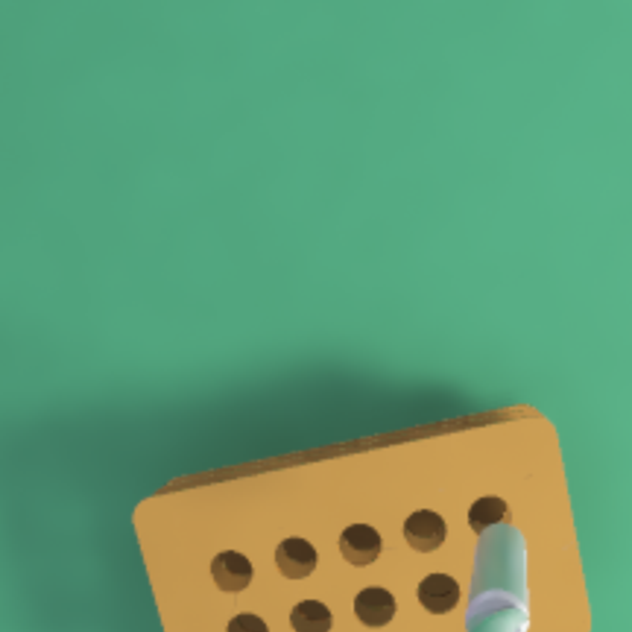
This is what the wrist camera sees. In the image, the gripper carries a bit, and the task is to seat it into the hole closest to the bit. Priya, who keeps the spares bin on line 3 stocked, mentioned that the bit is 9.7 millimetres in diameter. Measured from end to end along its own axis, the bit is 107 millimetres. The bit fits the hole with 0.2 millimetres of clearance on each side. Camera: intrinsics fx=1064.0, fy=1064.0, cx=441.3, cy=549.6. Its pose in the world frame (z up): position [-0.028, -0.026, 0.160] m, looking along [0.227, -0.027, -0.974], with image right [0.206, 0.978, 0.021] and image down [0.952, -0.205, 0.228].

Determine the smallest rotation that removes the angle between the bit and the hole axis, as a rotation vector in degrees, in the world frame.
[-5, 0, 0]
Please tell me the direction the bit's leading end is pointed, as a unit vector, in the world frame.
[0.00, 0.09, -1.00]
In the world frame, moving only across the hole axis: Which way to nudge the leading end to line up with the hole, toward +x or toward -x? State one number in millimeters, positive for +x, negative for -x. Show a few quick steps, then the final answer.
Move to the right ≈ 0.0 mm, along [0.21, 0.98, 0.00]
Move toward the bottom of the picture ≈ 1.0 mm, along [0.98, -0.21, 0.00]
x: 0.0 × 0.21 + 1.0 × 0.98 = 1.0 mm
So: +1.0
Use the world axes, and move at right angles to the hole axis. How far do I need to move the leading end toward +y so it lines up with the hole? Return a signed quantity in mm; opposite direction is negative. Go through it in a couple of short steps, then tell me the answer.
Move to the right ≈ 0.0 mm, along [0.21, 0.98, 0.00]
Move toward the bottom of the picture ≈ 1.0 mm, along [0.98, -0.21, 0.00]
y: 0.0 × 0.98 + 1.0 × -0.21 = -0.2 mm
So: -0.2
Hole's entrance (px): [489, 517]
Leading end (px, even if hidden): [501, 545]
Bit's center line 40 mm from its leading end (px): [497, 606]
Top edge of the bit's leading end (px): [501, 526]
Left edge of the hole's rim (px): [467, 517]
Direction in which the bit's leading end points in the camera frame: [0.07, -0.24, 0.97]
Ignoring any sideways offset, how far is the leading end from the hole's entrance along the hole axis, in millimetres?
Can't tell exactly when looking along the axis: probably 26 to 51 mm. A look from the side would help.
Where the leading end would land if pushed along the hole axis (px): [490, 513]
